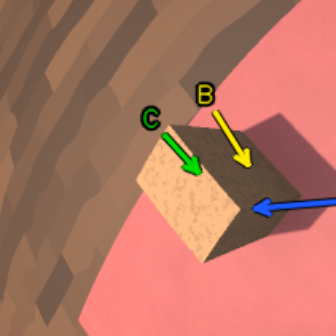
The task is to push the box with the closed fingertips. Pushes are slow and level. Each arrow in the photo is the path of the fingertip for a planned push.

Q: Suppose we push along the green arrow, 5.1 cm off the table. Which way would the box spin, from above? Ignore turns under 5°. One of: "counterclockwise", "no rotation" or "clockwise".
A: no rotation
